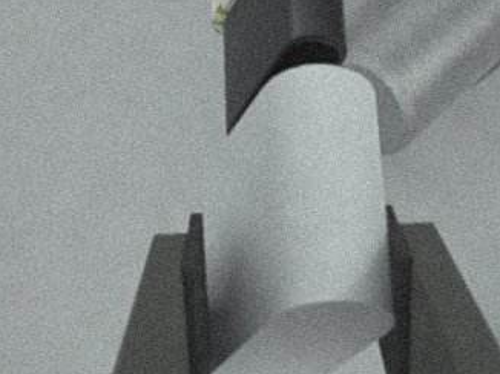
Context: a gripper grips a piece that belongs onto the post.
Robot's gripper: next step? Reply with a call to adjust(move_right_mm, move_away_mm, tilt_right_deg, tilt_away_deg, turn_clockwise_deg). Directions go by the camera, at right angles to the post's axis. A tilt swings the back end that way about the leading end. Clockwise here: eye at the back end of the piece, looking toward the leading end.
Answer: adjust(0.1, 0.0, 0, 0, 0)
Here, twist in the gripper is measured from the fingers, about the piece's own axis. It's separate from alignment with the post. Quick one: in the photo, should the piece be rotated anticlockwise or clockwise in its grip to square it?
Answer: It should be rotated anticlockwise in its grip.
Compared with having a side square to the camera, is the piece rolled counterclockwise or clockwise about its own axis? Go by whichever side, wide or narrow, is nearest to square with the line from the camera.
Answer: Clockwise
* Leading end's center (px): (284, 136)
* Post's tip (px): (283, 94)
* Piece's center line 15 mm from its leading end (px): (290, 252)
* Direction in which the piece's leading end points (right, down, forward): [-0.03, -0.94, 0.35]
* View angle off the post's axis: 55.3 degrees
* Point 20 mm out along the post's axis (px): (291, 247)
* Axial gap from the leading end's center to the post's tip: 5.7 mm
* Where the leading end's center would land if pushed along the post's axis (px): (282, 94)
